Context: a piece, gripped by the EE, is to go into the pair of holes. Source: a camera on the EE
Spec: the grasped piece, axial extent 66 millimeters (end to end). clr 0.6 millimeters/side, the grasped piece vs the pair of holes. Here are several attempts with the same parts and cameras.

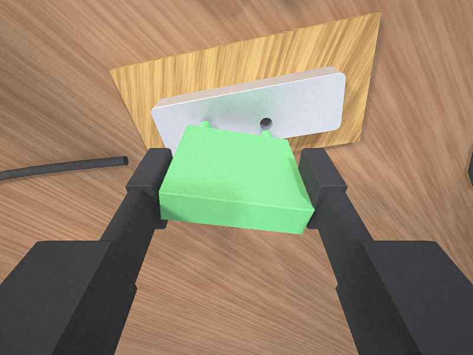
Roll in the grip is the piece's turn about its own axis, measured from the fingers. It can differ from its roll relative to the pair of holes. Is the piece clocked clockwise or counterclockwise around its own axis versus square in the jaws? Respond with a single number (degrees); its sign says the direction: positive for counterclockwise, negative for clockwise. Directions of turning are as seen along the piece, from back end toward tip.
-9.4
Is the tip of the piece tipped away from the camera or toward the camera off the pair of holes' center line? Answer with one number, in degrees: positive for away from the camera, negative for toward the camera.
0.0
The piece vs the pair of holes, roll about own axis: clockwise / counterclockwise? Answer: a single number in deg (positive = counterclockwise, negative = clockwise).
-19.8
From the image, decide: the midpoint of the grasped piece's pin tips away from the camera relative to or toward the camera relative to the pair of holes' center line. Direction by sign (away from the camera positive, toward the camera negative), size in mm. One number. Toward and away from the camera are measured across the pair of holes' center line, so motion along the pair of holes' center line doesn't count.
-0.5
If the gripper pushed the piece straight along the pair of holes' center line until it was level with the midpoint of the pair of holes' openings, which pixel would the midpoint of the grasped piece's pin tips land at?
[236, 128]

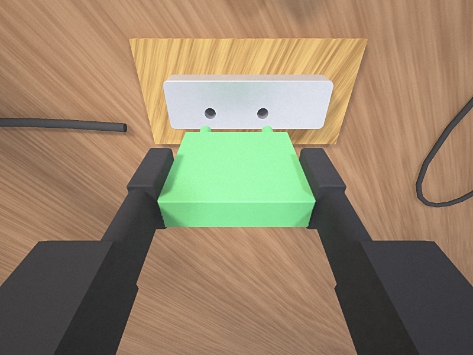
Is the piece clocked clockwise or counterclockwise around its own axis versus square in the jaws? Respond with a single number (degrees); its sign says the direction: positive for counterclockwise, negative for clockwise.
0.0
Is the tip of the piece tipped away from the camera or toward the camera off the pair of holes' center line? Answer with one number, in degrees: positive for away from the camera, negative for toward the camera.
0.0
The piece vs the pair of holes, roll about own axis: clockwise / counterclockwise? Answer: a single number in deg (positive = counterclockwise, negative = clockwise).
0.0
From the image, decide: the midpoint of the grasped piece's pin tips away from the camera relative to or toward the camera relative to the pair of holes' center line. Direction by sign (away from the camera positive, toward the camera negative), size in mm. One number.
0.0
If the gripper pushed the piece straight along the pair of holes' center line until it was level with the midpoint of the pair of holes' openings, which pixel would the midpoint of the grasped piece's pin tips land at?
[236, 113]

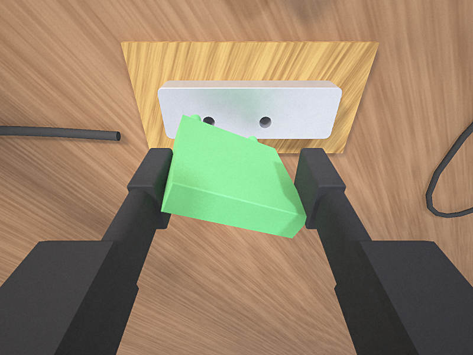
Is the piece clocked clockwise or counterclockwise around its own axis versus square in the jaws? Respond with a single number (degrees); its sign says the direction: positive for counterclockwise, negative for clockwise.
-25.0
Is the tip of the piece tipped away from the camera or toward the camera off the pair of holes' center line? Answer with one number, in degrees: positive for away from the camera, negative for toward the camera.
-0.1
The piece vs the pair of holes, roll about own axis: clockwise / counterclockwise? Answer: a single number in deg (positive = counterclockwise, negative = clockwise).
-25.0
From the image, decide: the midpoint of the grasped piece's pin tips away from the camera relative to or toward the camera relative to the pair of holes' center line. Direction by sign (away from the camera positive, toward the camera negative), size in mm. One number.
-0.1
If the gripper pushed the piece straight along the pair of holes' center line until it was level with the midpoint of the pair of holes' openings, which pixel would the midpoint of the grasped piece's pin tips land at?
[225, 121]

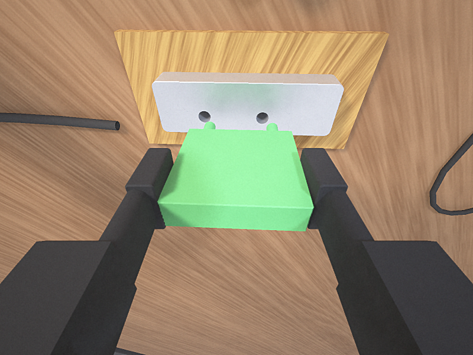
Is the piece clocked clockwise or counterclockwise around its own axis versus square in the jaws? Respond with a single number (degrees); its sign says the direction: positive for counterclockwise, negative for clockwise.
0.0
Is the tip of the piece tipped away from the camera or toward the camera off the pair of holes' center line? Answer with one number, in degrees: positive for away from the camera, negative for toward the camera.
+2.3
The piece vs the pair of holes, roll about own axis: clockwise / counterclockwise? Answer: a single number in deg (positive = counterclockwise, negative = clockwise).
0.0
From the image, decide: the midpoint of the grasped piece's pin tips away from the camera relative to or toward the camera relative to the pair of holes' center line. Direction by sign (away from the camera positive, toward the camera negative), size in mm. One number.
-0.5
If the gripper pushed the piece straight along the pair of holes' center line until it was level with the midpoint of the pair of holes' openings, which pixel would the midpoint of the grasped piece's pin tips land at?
[241, 117]

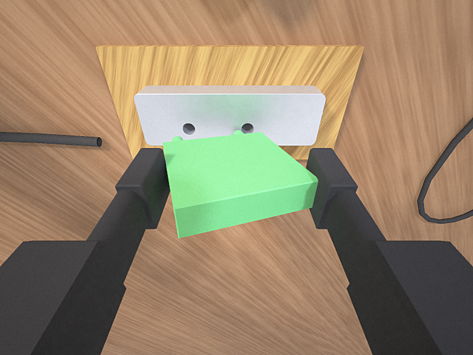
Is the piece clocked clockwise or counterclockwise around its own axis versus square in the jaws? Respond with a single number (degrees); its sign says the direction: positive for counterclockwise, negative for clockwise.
-1.3
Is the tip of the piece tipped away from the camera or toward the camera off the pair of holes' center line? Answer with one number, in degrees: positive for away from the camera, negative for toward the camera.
+9.4
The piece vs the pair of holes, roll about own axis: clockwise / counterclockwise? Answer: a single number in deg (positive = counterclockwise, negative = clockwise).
-2.2
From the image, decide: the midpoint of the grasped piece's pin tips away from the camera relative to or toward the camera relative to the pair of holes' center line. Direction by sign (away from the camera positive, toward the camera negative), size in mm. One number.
+2.9
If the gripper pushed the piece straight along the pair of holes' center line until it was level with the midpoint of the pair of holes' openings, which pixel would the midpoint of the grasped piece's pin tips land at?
[209, 131]

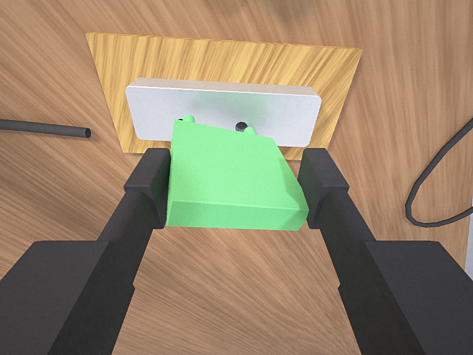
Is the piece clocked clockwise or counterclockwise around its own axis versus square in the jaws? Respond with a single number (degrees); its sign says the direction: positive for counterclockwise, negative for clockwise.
-17.9
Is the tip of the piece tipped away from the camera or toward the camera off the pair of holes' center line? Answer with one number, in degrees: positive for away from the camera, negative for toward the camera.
-0.8
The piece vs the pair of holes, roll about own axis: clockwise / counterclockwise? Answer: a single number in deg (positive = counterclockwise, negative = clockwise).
-14.7
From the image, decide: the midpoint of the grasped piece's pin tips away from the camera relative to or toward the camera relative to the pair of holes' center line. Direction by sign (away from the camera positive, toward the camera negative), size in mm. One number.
-3.6
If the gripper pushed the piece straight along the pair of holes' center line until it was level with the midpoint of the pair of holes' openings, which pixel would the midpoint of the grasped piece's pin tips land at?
[220, 122]

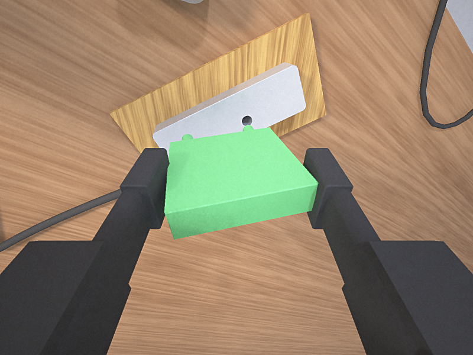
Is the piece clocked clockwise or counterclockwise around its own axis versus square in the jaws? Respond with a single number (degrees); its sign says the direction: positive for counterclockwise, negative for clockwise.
+3.9
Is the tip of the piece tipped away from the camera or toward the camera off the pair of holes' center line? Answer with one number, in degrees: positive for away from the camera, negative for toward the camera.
-1.3
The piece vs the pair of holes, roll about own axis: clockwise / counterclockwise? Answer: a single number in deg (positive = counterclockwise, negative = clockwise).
-18.6
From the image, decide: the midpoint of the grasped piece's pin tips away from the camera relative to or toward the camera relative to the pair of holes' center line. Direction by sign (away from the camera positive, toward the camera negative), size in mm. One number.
-11.4
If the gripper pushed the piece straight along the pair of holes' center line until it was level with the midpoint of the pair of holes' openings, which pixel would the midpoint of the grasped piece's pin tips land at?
[213, 118]

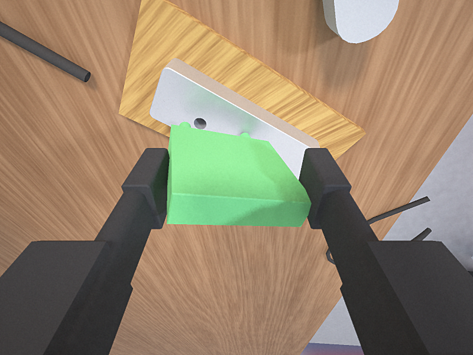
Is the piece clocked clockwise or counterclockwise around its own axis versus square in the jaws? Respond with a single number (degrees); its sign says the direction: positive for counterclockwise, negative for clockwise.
-16.5
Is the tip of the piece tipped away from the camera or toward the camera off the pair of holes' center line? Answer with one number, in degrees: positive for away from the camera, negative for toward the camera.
+10.8
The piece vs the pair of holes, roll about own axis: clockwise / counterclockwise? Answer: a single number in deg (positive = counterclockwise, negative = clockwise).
+12.3
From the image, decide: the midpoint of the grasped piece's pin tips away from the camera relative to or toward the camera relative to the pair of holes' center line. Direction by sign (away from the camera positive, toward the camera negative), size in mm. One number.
-5.3
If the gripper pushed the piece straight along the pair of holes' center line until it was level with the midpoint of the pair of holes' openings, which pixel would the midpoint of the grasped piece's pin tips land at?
[217, 127]
